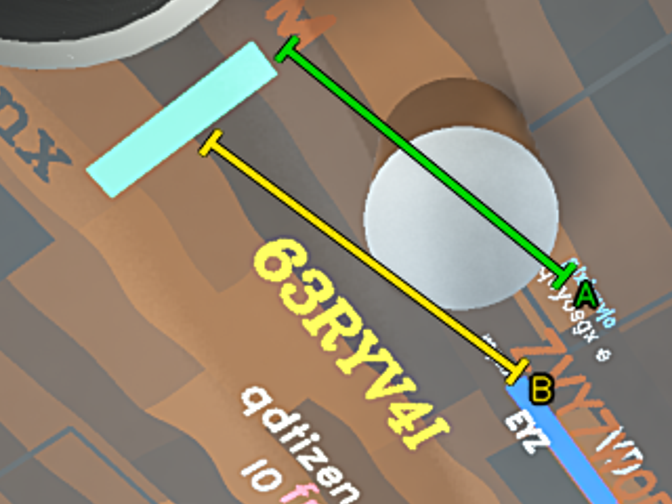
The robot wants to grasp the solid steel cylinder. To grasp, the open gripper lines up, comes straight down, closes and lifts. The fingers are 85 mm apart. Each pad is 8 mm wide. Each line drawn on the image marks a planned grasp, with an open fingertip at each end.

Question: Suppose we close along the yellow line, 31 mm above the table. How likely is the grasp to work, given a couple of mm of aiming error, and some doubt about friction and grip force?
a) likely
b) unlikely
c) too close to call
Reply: b
